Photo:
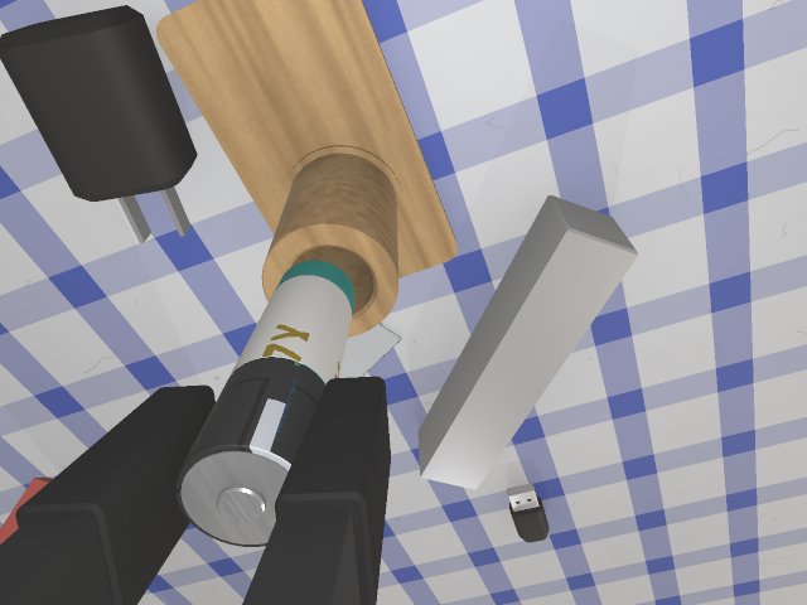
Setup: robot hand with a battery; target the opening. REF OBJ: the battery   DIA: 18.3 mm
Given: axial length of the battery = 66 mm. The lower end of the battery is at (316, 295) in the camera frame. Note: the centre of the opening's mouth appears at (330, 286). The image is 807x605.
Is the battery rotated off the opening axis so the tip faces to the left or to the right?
Right
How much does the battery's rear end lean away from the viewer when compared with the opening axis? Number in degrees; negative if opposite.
-8
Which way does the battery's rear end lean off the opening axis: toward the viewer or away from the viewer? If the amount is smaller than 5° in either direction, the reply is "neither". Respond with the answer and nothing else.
Toward
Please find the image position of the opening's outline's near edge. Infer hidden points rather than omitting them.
(337, 249)
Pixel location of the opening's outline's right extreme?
(373, 293)
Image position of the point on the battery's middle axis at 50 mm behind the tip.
(268, 429)
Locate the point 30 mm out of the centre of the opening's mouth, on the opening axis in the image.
(317, 367)
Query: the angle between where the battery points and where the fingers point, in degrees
12°
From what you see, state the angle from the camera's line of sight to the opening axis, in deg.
34°
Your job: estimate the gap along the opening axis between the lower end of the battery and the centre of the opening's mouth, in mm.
4.8 mm
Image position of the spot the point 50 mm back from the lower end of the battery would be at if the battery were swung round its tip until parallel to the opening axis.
(284, 465)
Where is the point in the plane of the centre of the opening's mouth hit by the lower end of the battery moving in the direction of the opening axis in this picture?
(318, 284)
